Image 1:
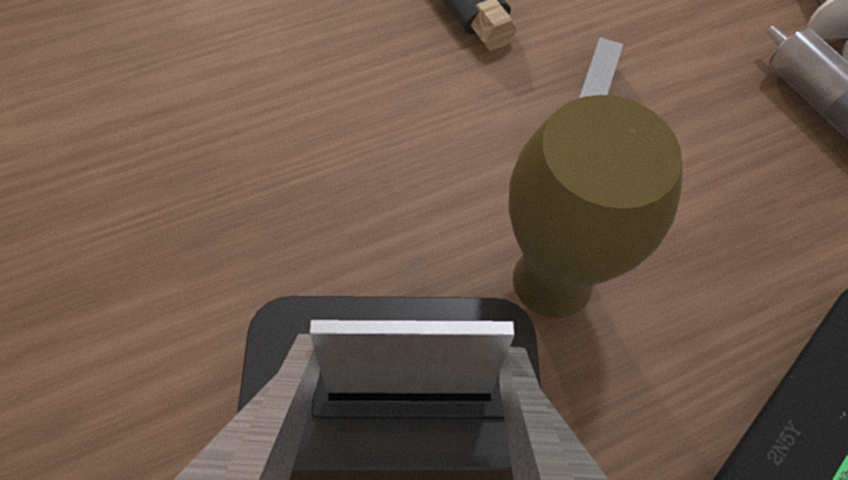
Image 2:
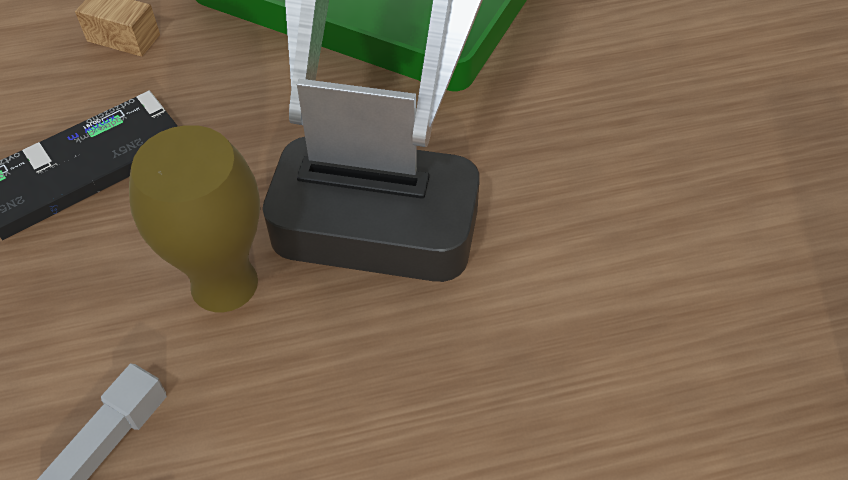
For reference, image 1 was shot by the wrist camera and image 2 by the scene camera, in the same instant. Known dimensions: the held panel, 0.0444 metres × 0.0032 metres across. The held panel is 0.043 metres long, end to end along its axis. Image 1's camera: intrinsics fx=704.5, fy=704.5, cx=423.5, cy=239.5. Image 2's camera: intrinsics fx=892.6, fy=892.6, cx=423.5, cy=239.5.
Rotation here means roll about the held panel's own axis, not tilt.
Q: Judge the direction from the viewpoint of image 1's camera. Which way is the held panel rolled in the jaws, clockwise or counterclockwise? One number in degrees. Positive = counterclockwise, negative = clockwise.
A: +3
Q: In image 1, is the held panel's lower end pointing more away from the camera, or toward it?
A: away
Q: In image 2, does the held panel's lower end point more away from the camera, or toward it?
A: away
